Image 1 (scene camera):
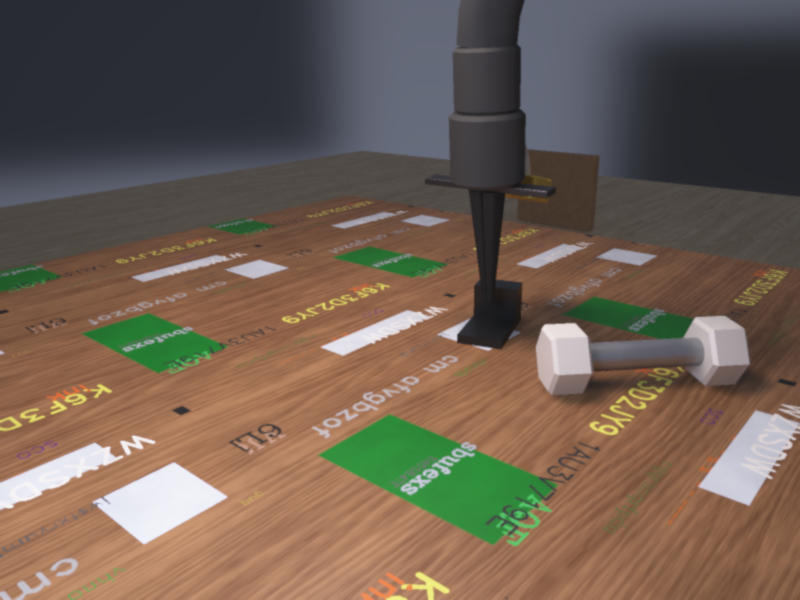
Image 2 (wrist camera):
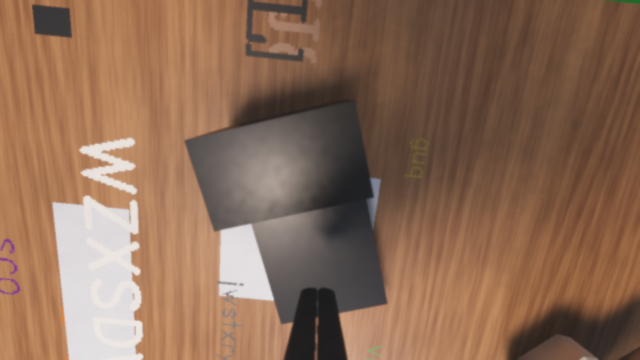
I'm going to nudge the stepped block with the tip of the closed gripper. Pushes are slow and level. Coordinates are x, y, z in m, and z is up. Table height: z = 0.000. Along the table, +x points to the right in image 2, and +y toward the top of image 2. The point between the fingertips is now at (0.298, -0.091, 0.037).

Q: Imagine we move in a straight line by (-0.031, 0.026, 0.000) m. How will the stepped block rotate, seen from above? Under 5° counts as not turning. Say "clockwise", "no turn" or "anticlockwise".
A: clockwise

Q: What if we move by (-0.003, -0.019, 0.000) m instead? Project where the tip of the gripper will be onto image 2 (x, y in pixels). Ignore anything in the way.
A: (308, 347)

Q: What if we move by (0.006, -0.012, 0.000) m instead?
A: (336, 330)
